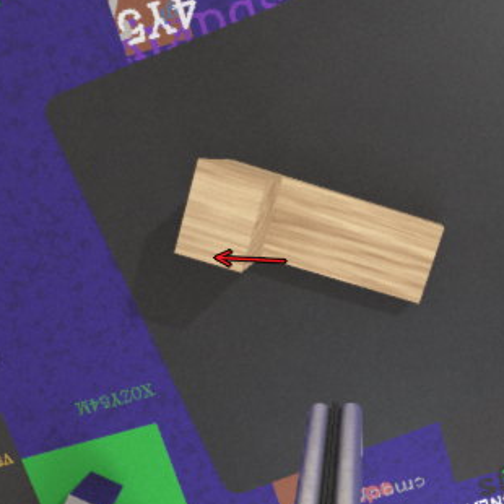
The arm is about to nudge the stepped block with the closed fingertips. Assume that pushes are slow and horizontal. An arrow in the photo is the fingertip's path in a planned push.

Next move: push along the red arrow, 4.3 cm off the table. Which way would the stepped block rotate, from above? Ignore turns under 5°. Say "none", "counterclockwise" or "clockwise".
clockwise
